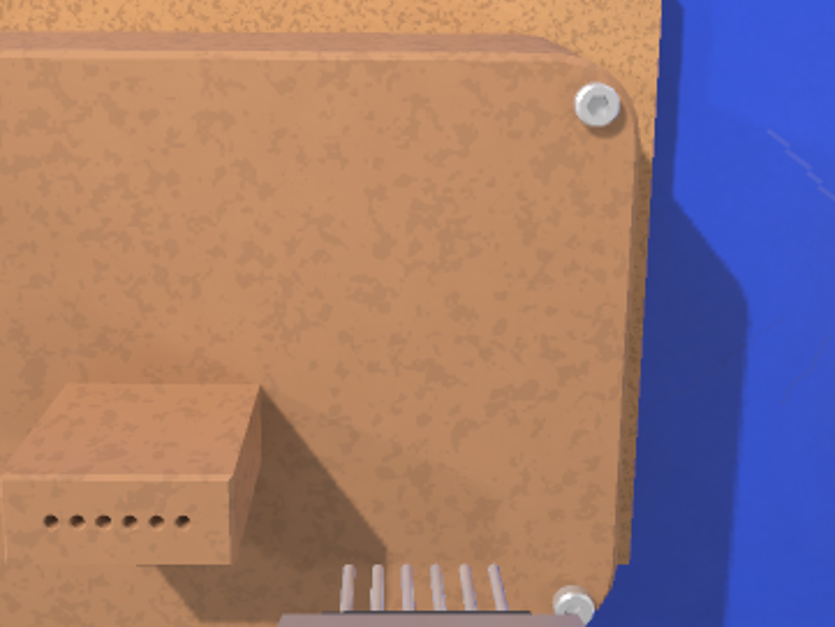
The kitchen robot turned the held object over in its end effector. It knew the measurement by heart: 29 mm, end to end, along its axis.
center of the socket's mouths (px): x=116, y=523
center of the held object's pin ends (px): x=421, y=569
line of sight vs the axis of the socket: 42°
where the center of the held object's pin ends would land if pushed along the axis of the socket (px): x=418, y=515
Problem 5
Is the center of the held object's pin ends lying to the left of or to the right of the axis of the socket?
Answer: right
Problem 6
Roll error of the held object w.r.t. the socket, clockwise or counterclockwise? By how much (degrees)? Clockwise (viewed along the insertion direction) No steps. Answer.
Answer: 0°
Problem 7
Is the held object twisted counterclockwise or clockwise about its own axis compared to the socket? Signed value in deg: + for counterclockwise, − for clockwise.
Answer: 0
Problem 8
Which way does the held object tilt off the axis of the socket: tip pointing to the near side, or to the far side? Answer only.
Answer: far side
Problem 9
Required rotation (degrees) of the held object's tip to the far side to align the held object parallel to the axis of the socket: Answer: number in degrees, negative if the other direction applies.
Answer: -8
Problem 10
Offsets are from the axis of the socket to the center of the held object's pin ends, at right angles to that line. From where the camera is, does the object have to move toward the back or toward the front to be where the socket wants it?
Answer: back
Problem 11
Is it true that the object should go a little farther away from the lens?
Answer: Yes
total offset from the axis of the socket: 29.0 mm
